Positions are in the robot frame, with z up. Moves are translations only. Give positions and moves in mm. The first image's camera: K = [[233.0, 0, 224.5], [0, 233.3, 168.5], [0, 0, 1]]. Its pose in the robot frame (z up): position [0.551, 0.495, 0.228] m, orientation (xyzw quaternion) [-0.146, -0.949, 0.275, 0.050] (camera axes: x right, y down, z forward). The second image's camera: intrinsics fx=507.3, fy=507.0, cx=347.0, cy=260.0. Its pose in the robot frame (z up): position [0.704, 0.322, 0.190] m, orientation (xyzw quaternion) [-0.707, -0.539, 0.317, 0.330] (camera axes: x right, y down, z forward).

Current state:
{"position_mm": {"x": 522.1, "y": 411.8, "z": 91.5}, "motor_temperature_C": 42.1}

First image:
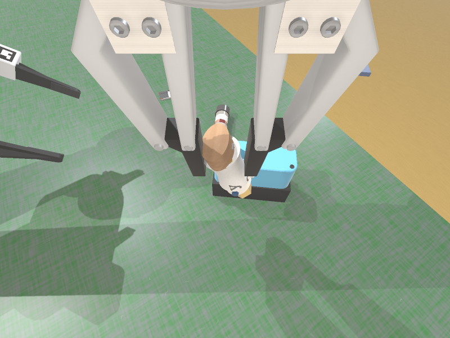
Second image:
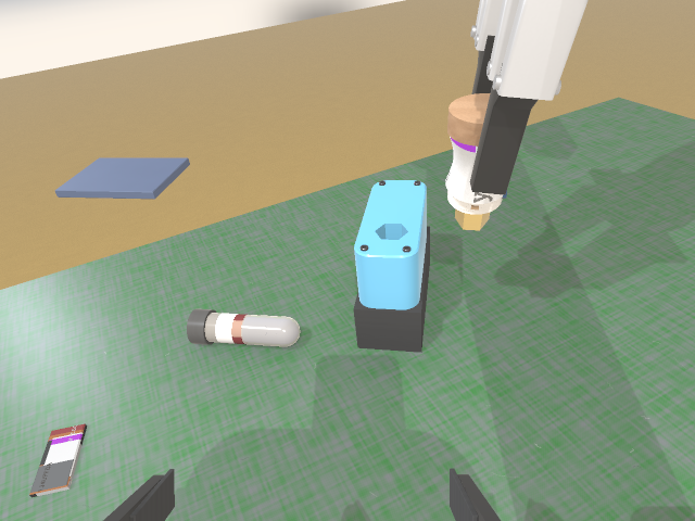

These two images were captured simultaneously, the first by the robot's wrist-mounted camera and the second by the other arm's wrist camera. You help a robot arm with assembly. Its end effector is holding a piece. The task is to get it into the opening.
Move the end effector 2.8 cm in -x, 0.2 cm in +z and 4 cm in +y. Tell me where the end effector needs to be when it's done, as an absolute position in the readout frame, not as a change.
{"x": 494.1, "y": 451.8, "z": 93.5}
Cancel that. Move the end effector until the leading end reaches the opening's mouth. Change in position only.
{"x": -8.3, "y": -38.3, "z": -3.2}
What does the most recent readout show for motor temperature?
42.1 C
